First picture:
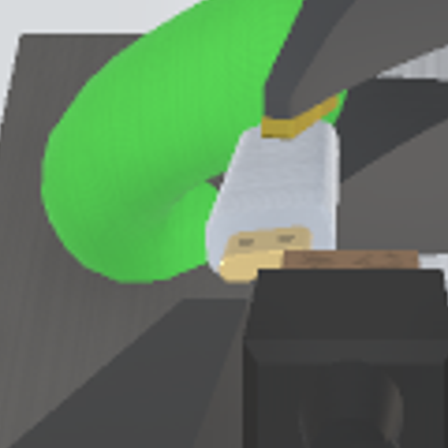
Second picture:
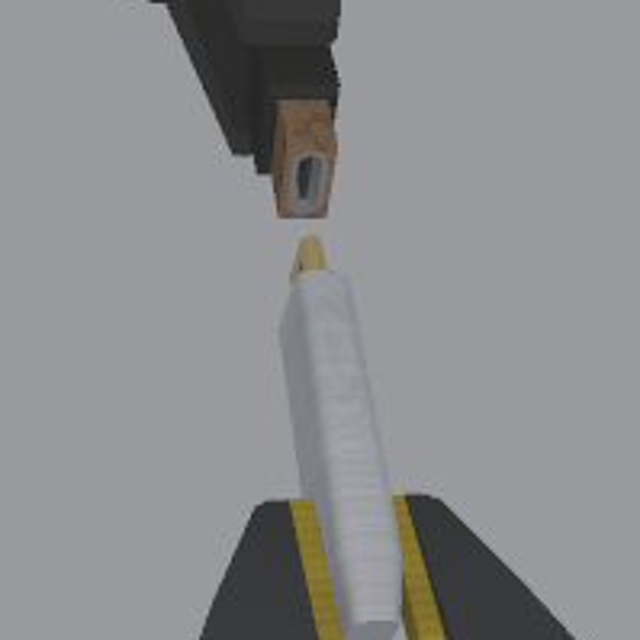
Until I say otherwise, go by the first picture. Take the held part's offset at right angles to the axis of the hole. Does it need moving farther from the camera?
No.
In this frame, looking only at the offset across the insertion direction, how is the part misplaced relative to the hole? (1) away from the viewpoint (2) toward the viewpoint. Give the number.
1
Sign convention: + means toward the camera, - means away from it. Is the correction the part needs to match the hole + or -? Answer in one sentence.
The correction is +.
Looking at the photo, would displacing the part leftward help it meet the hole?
No
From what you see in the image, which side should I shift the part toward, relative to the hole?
The right
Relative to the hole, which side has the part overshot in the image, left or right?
Left
